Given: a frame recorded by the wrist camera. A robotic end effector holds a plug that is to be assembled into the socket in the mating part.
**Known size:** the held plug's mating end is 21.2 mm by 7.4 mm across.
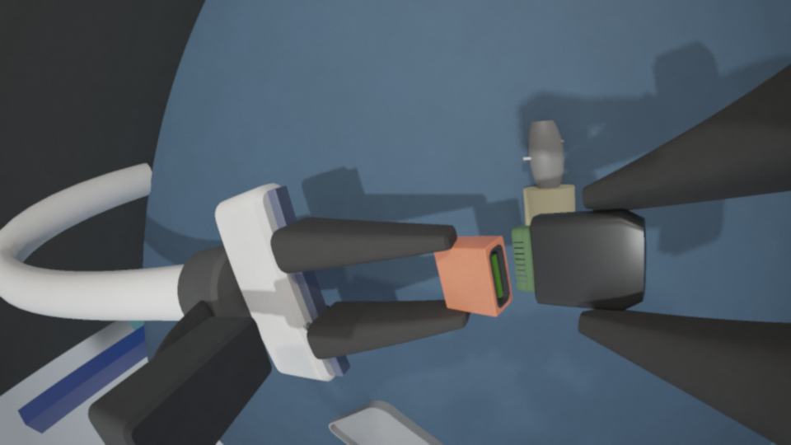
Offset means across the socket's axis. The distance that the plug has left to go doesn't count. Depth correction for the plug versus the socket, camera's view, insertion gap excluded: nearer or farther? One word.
farther

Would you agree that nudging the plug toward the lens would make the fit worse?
Yes

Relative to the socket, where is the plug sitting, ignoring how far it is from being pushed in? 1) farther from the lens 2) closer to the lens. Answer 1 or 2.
2

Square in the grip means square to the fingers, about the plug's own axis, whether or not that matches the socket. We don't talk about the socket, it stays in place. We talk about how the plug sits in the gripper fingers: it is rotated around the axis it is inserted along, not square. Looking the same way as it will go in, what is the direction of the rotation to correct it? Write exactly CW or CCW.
CW

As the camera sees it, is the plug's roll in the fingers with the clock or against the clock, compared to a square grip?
against the clock

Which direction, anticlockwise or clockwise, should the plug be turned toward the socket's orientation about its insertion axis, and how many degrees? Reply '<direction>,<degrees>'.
anticlockwise,7

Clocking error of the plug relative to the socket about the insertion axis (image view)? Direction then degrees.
CW 7 deg

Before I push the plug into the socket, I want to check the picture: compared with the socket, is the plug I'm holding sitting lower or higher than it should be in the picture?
higher
